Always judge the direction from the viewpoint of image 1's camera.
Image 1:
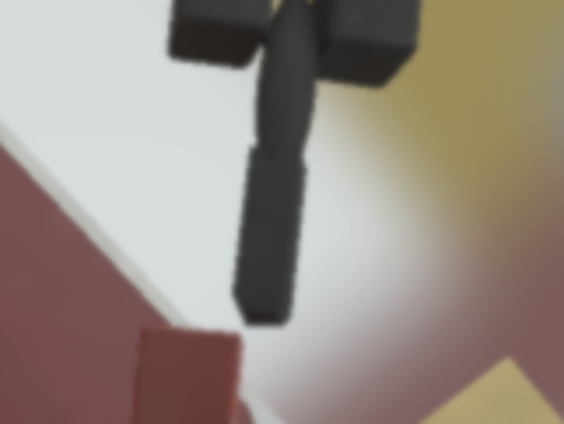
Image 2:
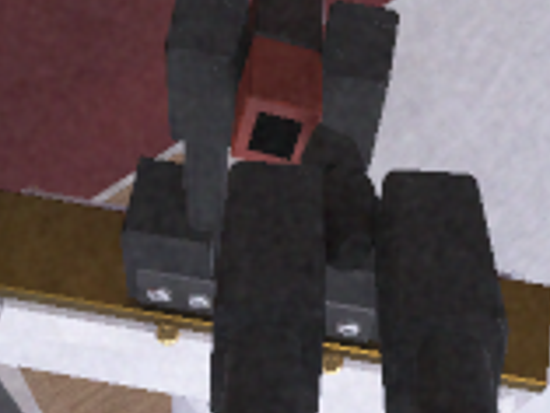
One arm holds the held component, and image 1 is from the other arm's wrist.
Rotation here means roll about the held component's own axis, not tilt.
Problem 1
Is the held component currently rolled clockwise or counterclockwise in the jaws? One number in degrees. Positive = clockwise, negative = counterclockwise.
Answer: -23

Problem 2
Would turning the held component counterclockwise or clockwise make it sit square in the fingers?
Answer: clockwise
